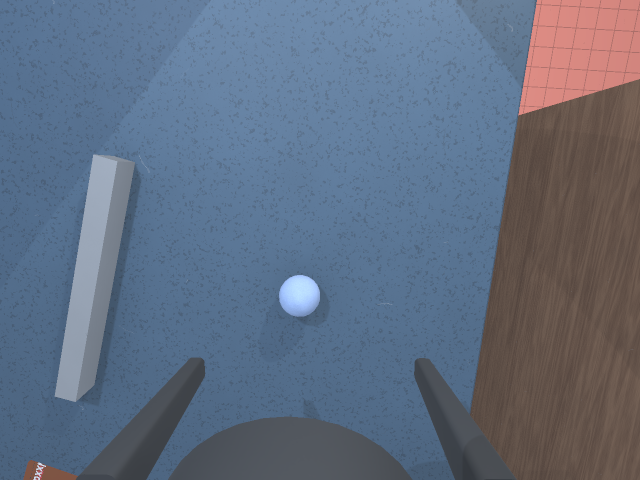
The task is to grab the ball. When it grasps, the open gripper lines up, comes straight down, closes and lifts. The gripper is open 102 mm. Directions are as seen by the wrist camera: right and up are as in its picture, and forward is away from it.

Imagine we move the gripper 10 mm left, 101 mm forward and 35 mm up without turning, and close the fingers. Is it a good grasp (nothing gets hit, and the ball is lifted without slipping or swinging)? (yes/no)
no

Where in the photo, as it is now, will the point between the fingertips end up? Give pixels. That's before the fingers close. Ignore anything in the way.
[300, 274]

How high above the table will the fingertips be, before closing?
22 mm

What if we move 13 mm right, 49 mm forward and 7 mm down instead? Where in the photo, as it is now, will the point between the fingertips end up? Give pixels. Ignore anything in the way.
[332, 351]

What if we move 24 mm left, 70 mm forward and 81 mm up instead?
[276, 211]

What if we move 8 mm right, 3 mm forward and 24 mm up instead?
[325, 317]

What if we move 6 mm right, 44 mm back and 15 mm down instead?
[321, 453]

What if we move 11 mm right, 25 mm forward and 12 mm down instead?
[330, 373]

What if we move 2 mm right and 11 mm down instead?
[312, 389]

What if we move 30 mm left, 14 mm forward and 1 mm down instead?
[252, 359]

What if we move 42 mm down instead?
[308, 453]
